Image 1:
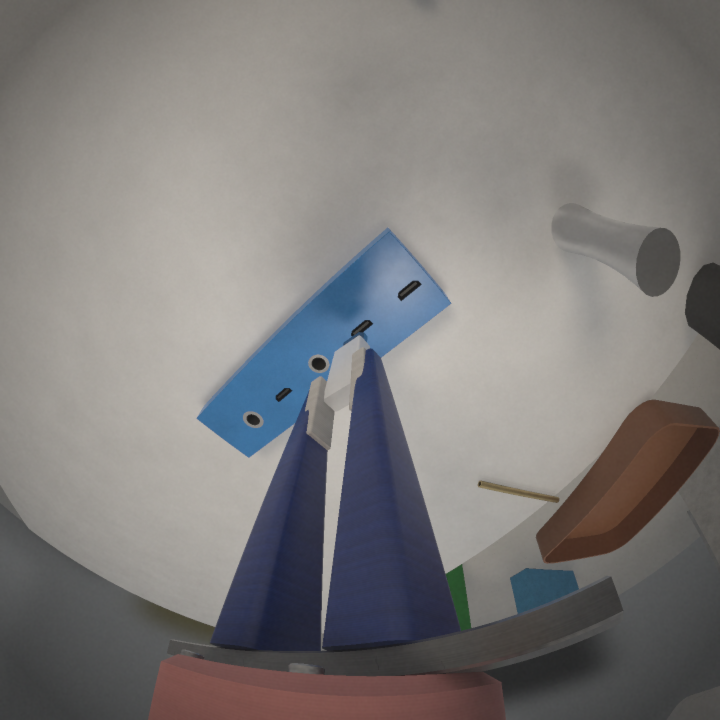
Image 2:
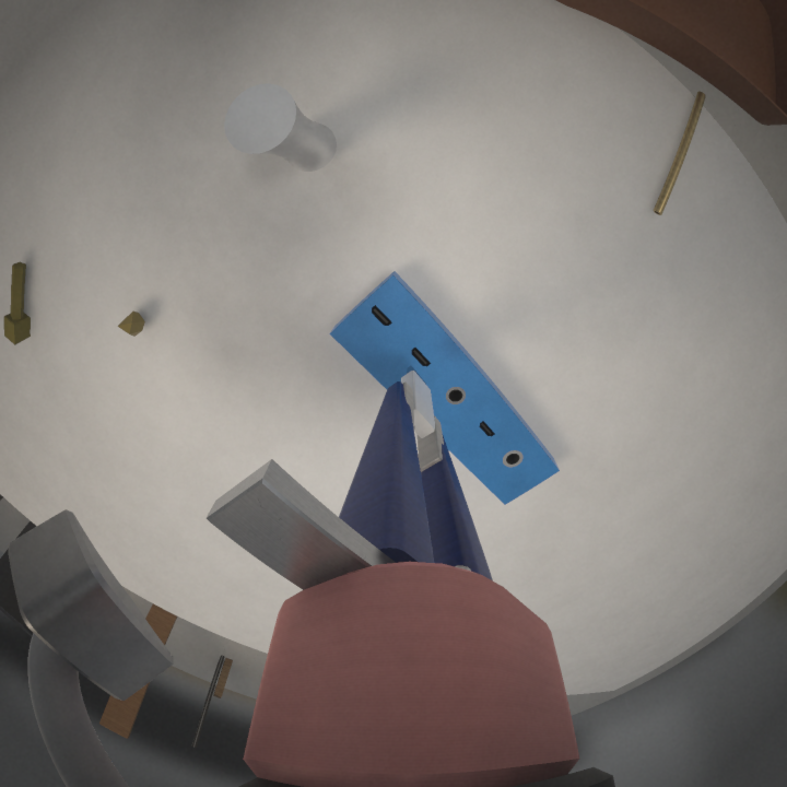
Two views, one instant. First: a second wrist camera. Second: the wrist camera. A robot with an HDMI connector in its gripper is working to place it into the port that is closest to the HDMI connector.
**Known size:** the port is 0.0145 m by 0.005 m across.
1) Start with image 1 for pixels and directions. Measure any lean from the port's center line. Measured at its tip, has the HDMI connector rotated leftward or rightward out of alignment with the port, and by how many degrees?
Rightward, 2°

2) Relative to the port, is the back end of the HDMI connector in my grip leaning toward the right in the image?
No

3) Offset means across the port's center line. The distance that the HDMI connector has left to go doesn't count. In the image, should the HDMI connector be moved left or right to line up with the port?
Right

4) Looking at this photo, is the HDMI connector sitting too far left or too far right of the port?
It's sitting too far left.

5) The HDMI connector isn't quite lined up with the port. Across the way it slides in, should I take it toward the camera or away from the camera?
away

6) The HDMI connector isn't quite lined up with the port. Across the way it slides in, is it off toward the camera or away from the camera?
toward

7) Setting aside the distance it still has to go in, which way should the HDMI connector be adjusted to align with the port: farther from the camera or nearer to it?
Farther

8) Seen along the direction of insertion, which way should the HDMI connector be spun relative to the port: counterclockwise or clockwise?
It should be spun counterclockwise.

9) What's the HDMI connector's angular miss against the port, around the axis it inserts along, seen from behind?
4 degrees clockwise

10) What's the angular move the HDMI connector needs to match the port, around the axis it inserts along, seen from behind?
4 degrees counterclockwise

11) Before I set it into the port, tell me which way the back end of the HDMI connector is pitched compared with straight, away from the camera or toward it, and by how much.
Away from the camera by 2°

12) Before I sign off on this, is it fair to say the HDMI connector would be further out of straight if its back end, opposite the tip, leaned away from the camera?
Yes

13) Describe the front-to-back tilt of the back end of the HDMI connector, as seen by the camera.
Leaning away from the camera
